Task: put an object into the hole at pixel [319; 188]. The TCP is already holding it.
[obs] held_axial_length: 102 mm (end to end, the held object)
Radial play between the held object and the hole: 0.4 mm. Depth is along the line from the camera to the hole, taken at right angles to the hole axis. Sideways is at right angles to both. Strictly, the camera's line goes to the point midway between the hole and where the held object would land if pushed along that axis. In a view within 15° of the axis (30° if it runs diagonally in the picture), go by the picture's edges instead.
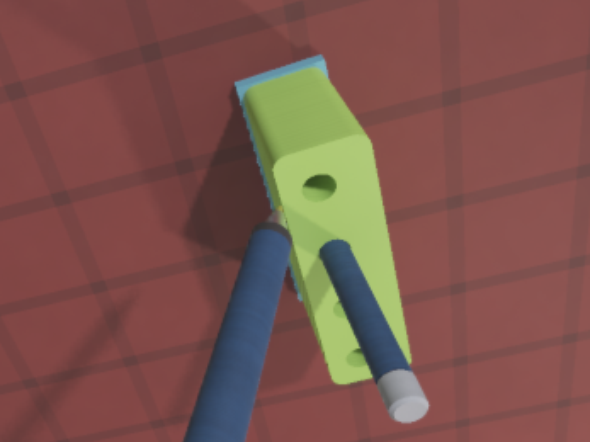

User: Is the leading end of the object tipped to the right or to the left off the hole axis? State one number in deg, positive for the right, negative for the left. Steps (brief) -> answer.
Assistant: Leading end at (280, 207)
50 mm back along its center line: (241, 344)
If it were straight, that would be at (340, 358)
The difference has a component of 84.5 px to the left
At about 4.88 px/mm, that's 84.5 / 4.88 = 17.3 mm
Its back end leans asin(17.3 / 50) = 20° that way, so its leading end points to the right
Final answer: 20
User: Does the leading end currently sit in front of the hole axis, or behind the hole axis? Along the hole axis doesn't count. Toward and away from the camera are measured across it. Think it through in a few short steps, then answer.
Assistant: Leading end at (280, 207), hole at (319, 188)
Gap along the axis ≈ 29.4 mm
Pushed straight in, it lands at (256, 148)
Its miss has a component of 60.5 px toward the viewer
Scale that way ≈ 2.55 px/mm
Offset = 60.5 / 2.55 = 23.7 mm
Final answer: In front
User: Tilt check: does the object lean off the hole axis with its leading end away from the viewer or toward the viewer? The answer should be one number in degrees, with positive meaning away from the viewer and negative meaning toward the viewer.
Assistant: 11
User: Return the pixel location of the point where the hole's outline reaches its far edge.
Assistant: (324, 200)
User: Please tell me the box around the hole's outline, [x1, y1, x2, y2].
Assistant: [301, 173, 336, 201]
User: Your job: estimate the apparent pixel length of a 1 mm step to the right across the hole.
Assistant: 3.2
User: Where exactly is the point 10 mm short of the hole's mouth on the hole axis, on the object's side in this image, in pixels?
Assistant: (328, 207)
